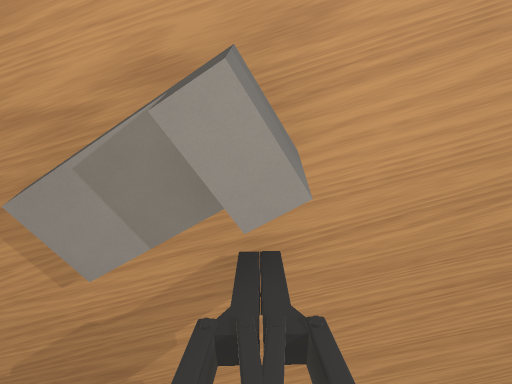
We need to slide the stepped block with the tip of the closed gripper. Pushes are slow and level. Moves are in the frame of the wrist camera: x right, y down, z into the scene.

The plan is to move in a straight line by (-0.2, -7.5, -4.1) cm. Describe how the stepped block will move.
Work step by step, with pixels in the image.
The push goes from (259, 265) to (254, 96).
In the image, it goes mostly up.
The center of mass is at (171, 170). Projected to the push's height, it's at (174, 162).
The push's line passes right of the center of mass.
Pushing up, right of the center of mass, turns it counterclockwise.
Answer: It slides, and turns counterclockwise by about 40° (seen from above).

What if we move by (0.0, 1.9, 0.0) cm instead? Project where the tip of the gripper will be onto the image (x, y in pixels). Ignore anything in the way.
(259, 303)

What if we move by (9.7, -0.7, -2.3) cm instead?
(479, 260)

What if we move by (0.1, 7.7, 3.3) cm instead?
(261, 379)
